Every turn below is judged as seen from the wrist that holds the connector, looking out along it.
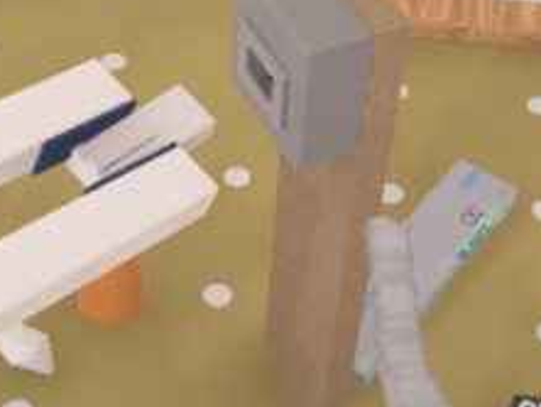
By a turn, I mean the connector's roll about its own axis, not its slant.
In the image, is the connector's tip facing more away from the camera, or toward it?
away
